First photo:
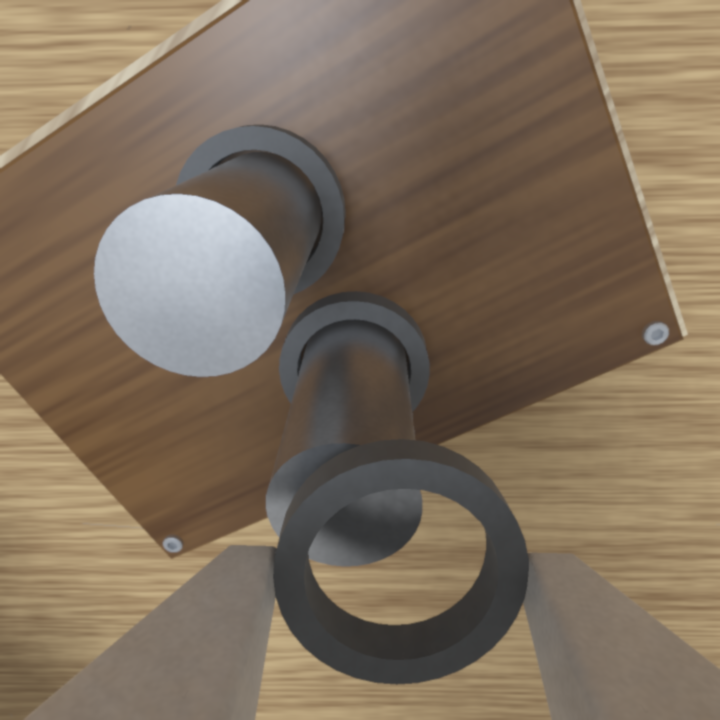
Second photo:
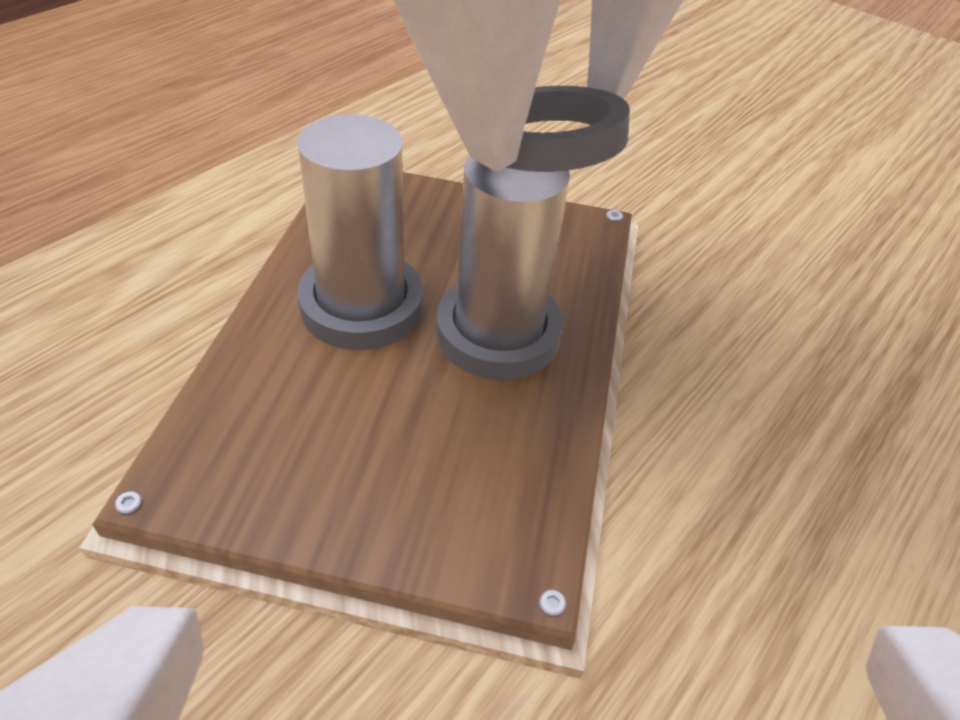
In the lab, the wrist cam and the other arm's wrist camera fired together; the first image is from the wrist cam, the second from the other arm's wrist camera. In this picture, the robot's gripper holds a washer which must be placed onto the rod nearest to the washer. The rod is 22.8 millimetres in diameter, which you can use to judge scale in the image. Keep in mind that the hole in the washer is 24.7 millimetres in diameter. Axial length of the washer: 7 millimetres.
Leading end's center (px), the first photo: [397, 548]
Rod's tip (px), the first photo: [344, 508]
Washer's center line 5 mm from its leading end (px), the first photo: [400, 570]
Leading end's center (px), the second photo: [551, 141]
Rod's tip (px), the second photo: [517, 170]
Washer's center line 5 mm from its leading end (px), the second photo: [550, 118]
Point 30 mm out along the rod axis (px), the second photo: [533, 29]
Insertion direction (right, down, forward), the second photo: [-0.06, 0.68, 0.73]
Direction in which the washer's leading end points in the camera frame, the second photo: [0.07, 0.79, 0.60]
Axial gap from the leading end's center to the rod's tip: 5.0 mm
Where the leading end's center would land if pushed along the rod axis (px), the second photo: [547, 161]
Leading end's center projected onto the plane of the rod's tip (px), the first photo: [395, 522]
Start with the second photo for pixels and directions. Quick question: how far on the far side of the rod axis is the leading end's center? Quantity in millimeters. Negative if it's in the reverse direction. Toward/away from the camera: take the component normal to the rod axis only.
4.8
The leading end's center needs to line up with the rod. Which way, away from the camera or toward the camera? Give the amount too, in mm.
Toward, 4.8 mm
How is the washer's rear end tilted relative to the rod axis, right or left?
Left
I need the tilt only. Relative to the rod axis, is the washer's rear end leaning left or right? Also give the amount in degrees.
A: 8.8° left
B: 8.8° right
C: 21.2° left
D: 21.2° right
A
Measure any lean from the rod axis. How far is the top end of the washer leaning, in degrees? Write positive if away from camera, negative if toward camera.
+8.9°
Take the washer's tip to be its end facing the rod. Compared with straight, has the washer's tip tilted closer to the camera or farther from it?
Closer to the camera.
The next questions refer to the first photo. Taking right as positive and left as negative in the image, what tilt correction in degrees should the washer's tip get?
2.3°
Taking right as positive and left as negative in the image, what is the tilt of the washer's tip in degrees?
-2.3°
